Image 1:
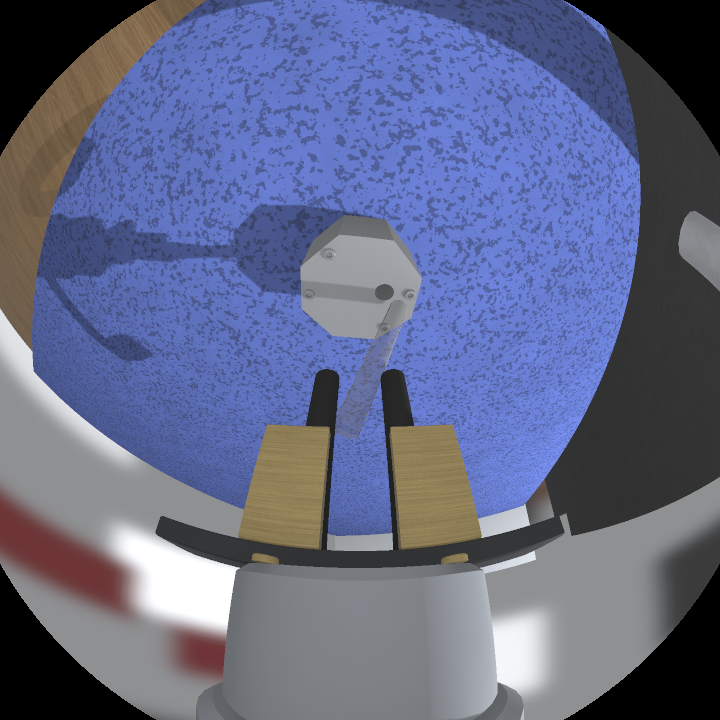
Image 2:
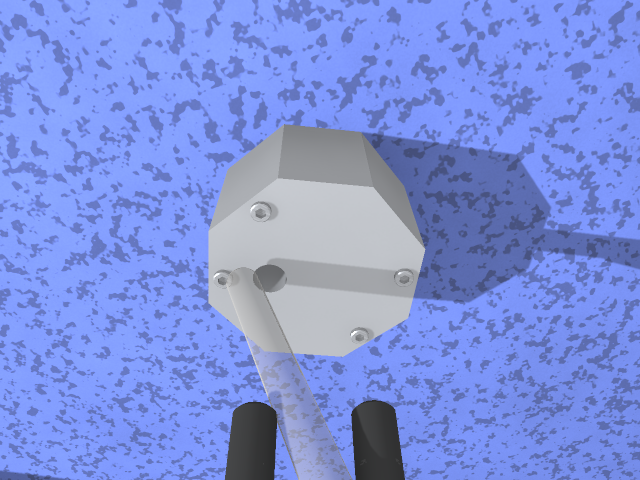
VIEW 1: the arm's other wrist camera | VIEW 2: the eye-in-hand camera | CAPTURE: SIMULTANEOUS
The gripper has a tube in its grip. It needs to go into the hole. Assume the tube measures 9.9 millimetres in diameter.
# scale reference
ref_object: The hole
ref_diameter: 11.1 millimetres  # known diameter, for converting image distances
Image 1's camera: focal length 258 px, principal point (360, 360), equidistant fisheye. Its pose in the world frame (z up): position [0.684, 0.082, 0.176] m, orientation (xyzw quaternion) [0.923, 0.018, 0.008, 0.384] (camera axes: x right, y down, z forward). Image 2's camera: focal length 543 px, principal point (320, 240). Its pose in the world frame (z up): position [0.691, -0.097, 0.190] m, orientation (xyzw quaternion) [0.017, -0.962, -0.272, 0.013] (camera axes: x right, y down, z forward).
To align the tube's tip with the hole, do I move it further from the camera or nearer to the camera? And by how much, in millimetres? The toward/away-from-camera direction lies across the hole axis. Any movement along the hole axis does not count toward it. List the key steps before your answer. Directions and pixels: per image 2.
Image 2: tip at (241, 279), hole at (269, 278)
Image 1: tip at (399, 306), hole at (384, 292)
Let g be the gap along the axis, d the offset away from image 2's camera, and s the offset to the right in image 2
s ≈ -8.8 mm
In image 2 it looks 1.2 mm out along the axis: 0.59 g + 0.81 d + 0.03 s = 1.2
In image 1 it looks 9.2 mm out along the axis: 0.51 g - 0.8 d - 0.31 s = 9.2
Solving: g = 7.2 mm, d = -3.5 mm
Final answer: further, 3.5 mm
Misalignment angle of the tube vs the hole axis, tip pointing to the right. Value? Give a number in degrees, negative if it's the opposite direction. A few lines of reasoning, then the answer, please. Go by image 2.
Tip at (241, 279)
50 mm back along its center line: (290, 396)
If it were straight, that would be at (218, 406)
The difference has a component of 70.0 px to the right
At about 4.29 px/mm, that's 70.0 / 4.29 = 16.3 mm
Its back end leans asin(16.3 / 50) = 19° that way, so its tip points to the left
Final answer: -19
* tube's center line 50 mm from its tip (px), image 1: (373, 367)
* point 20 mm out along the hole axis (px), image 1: (387, 311)
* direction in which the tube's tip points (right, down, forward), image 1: [0.33, -0.67, 0.67]
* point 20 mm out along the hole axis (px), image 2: (265, 318)
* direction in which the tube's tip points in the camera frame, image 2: [-0.35, -0.49, 0.80]
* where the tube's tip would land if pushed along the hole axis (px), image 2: (243, 266)
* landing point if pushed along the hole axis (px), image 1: (397, 299)
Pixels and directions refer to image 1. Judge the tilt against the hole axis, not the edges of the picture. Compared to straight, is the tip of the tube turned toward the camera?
No
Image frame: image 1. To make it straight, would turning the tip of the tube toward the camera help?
Yes
